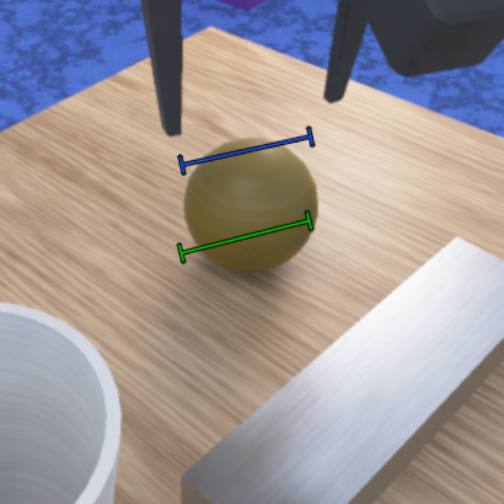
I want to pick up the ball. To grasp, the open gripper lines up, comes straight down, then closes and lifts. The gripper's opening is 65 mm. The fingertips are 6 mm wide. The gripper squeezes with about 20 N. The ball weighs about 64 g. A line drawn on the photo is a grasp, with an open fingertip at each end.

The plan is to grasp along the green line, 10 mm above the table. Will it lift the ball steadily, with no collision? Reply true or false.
true
